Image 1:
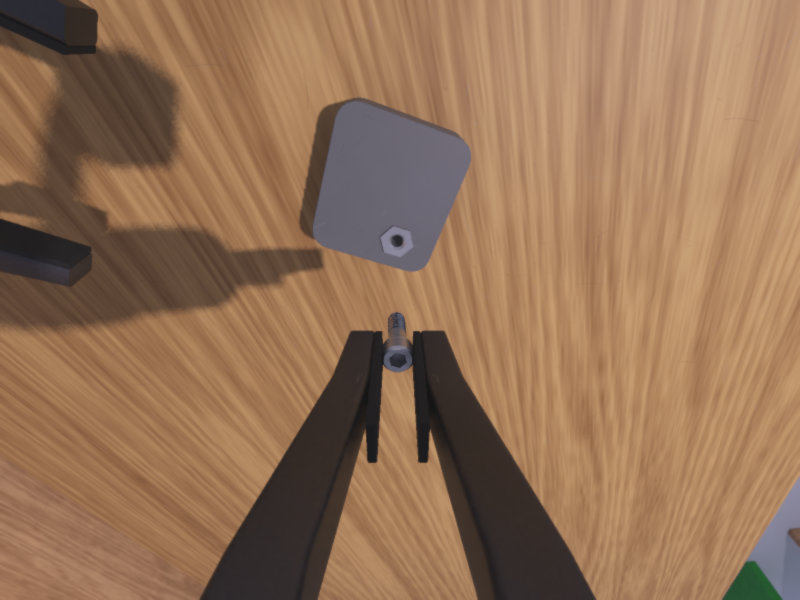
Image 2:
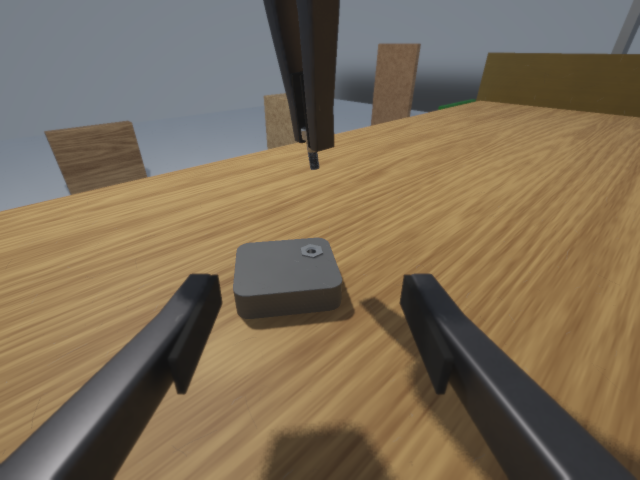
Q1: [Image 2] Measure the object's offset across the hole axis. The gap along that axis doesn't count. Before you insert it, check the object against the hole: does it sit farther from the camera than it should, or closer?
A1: Farther
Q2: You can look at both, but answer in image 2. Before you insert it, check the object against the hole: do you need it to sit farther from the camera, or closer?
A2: Closer
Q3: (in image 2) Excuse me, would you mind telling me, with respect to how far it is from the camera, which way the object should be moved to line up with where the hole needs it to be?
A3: Nearer the camera
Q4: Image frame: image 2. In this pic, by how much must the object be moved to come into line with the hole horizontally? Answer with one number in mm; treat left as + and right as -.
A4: +2.0 mm
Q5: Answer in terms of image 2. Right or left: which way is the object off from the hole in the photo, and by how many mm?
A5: Right, 2.0 mm
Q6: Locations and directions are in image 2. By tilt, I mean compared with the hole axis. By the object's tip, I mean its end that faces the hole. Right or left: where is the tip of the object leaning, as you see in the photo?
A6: right
